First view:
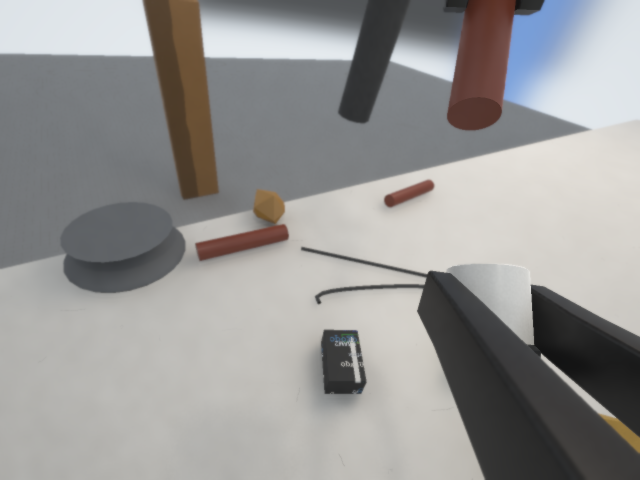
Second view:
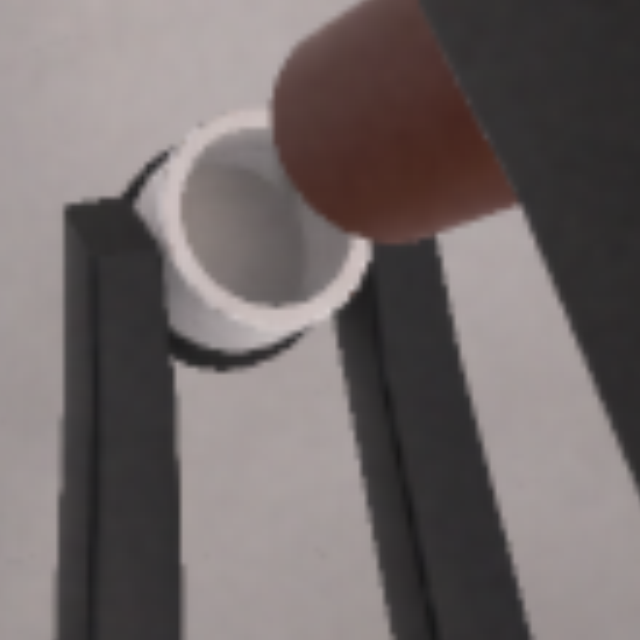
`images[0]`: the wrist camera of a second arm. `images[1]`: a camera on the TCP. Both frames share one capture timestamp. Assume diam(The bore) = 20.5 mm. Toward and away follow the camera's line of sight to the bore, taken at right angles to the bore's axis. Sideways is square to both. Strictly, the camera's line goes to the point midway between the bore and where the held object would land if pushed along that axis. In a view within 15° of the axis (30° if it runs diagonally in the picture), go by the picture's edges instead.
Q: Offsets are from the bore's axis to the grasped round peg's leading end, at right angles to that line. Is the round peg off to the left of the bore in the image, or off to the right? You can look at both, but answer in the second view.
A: It's off to the left.
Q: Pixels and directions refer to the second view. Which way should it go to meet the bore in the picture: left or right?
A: Right
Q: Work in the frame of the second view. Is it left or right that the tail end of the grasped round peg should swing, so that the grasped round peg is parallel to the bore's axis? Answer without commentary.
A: left
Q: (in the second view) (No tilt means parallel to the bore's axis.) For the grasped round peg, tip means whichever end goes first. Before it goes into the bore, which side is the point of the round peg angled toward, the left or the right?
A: It's angled toward the left.
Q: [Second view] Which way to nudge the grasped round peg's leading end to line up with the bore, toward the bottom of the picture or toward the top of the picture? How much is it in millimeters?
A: 3.2 mm up
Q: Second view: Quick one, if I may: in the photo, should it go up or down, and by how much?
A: Up, 3.2 mm
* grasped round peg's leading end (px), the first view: (473, 115)
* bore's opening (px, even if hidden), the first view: (485, 270)
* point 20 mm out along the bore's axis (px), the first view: (484, 216)
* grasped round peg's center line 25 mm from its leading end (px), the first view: (481, 62)
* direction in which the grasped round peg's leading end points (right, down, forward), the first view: [-0.24, 0.95, -0.22]
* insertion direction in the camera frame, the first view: [-0.11, 0.96, -0.25]
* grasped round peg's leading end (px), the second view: (375, 129)
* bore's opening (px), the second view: (266, 214)
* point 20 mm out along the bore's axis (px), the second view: (309, 181)
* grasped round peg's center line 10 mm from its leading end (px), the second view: (425, 104)
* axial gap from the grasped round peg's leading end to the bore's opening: 60.1 mm
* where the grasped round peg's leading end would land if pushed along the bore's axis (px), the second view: (229, 242)
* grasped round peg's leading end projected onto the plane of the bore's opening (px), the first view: (475, 267)
